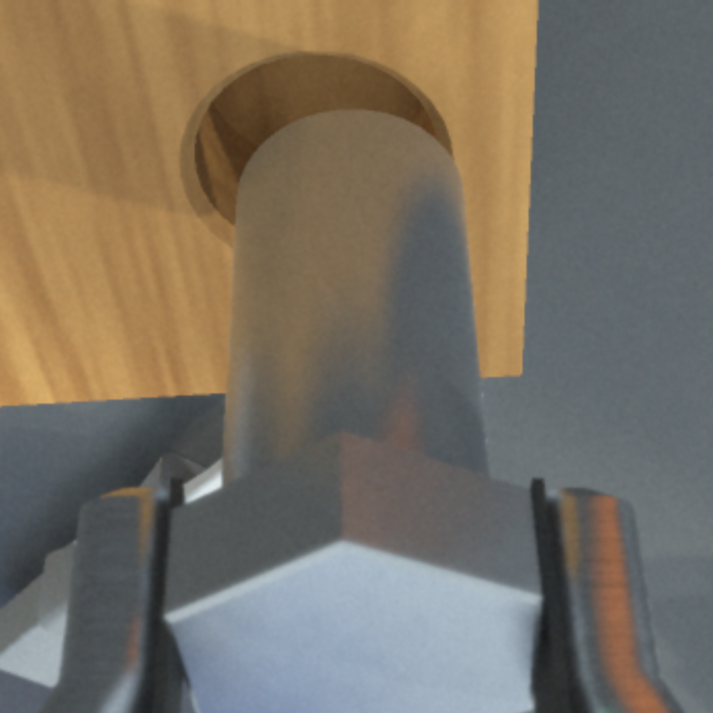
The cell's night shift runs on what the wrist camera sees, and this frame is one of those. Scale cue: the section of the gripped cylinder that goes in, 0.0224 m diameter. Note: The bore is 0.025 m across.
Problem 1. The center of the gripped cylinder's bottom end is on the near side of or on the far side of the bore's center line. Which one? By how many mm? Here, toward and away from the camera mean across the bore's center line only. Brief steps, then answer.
Tip at x=349, y=193, bore at x=316, y=170
Gap along the axis ≈ 4.4 mm
Pushed straight in, it lands at x=349, y=164
Its miss has a component of 6.2 px to the near side
Scale that way ≈ 7.94 px/mm
Offset = 6.2 / 7.94 = 0.8 mm
Answer: Near side, 0.8 mm
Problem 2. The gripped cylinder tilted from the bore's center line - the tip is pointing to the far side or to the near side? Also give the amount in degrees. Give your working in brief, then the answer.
Tip at x=349, y=193
50 mm back along its center line: x=357, y=609
If it were straight, that would be at x=354, y=618
The difference has a component of 8.9 px to the near side
At about 6.76 px/mm, that's 8.9 / 6.76 = 1.3 mm
Its rear end leans asin(1.3 / 50) = 1° that way, so its tip points to the far side
Answer: Far side, 1 degree
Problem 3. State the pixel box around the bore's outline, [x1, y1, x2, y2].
[193, 64, 438, 262]
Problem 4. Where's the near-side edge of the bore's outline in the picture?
x=314, y=64
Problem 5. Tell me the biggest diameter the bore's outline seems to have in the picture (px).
245 px
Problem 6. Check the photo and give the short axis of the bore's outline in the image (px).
197 px
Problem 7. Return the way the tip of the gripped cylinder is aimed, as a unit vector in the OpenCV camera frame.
[0.00, -0.82, 0.57]
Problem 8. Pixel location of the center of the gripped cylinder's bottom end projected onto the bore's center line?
x=316, y=199
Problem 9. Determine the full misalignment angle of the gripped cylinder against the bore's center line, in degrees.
2 degrees
